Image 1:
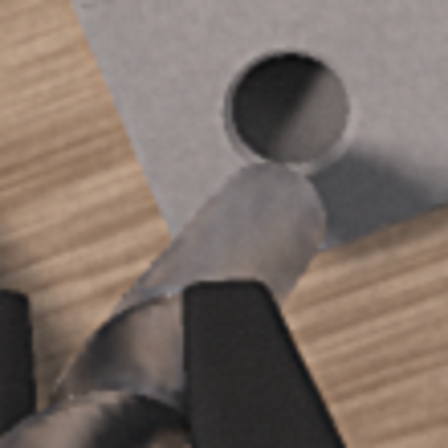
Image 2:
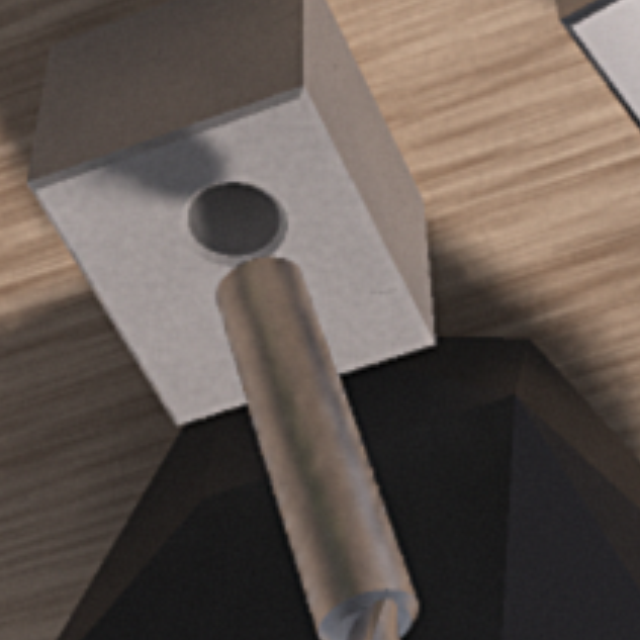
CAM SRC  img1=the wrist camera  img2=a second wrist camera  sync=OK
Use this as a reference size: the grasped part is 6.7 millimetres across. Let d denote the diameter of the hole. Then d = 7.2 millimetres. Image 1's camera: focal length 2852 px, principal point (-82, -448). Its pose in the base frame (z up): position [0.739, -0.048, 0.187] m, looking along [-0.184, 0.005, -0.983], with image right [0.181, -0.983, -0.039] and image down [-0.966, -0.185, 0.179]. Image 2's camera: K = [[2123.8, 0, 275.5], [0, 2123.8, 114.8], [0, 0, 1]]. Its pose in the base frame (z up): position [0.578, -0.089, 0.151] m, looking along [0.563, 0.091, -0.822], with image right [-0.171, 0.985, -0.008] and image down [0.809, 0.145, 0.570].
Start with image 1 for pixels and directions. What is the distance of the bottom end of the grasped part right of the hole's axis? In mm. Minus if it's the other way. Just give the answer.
-2.6
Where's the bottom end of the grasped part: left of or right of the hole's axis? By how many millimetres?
Left, 2.6 mm
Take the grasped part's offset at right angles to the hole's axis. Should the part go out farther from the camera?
No
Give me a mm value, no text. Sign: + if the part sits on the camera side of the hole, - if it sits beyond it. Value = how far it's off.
-1.9
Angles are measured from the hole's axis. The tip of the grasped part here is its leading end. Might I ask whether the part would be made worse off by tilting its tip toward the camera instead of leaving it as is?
No
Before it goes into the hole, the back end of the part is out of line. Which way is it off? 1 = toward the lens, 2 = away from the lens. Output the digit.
1
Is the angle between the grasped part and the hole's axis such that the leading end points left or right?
Right
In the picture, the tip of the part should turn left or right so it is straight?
left
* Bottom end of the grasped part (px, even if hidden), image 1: (270, 217)
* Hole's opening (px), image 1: (291, 112)
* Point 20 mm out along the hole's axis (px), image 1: (324, 249)
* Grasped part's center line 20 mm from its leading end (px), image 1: (203, 305)
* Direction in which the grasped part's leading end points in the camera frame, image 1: [0.29, 0.00, 0.96]
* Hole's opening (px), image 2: (233, 224)
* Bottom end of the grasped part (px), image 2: (257, 281)
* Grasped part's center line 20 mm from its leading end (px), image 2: (330, 502)
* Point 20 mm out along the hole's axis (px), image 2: (226, 399)
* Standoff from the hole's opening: 10.1 mm
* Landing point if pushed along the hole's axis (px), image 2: (259, 198)
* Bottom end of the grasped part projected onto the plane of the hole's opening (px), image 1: (256, 150)
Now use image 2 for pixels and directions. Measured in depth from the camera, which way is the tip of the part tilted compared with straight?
Toward the camera
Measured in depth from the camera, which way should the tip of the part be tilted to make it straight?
Away from the camera
